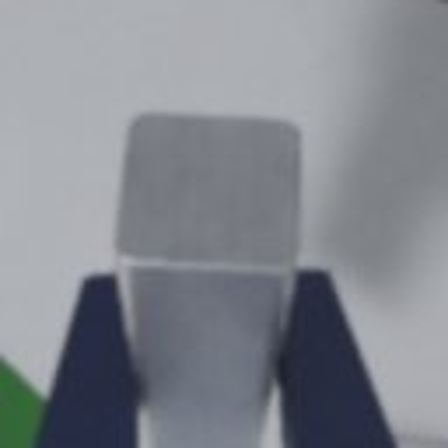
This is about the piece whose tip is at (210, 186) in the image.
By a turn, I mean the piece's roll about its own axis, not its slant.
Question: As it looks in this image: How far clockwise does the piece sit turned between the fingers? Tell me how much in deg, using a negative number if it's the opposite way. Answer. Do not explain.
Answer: 6
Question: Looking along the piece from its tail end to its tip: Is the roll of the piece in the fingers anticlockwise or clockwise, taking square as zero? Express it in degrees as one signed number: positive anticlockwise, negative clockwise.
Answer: 6
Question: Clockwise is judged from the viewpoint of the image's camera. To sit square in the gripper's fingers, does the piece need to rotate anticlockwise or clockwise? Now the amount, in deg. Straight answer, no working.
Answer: Anticlockwise, 6°
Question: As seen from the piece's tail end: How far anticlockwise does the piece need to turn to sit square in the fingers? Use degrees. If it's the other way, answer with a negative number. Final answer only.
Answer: -6
